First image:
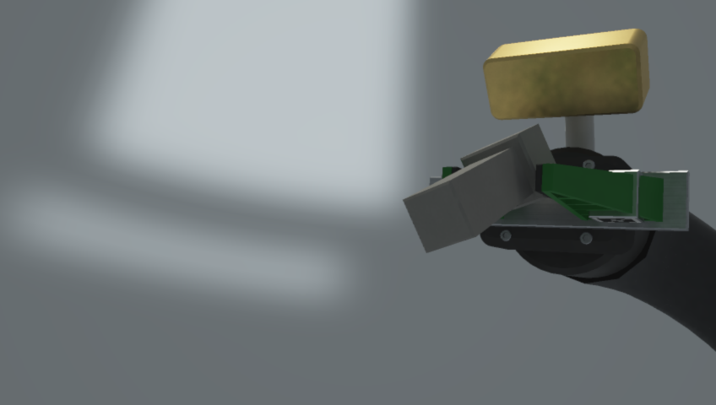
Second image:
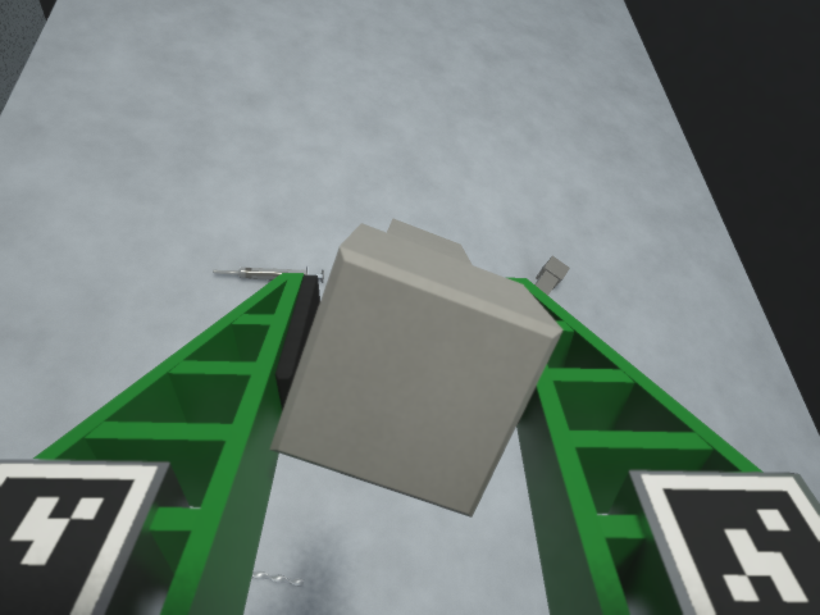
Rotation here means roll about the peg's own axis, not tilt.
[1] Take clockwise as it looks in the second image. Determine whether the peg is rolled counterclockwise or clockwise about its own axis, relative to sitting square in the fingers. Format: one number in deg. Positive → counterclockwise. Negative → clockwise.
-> -19
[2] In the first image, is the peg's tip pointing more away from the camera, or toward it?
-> Toward
